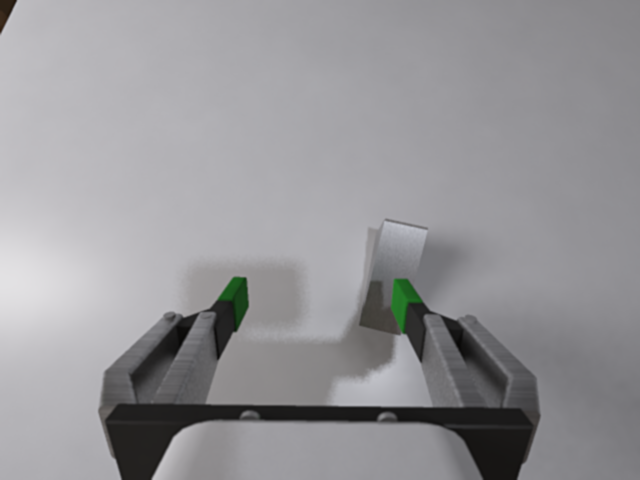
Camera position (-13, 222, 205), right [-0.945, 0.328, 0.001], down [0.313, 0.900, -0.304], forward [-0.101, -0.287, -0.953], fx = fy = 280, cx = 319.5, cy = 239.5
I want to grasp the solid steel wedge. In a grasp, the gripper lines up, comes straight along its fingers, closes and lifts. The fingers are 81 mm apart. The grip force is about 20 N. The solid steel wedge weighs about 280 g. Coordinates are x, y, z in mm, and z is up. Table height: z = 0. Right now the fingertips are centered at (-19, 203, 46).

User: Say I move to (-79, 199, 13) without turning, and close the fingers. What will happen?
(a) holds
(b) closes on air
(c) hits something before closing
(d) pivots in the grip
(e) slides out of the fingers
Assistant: a

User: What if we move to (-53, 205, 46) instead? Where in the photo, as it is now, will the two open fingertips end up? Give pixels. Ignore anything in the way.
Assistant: (306, 275) and (447, 276)

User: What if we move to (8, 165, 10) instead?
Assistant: (209, 260) and (322, 261)

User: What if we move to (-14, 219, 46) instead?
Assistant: (245, 323) and (394, 324)

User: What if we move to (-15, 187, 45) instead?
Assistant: (234, 267) and (373, 269)

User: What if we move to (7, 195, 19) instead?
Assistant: (215, 299) and (339, 300)

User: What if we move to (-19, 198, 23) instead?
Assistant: (254, 288) and (379, 290)

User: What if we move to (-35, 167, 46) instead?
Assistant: (258, 226) and (391, 228)

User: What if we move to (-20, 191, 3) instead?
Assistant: (259, 283) and (371, 285)
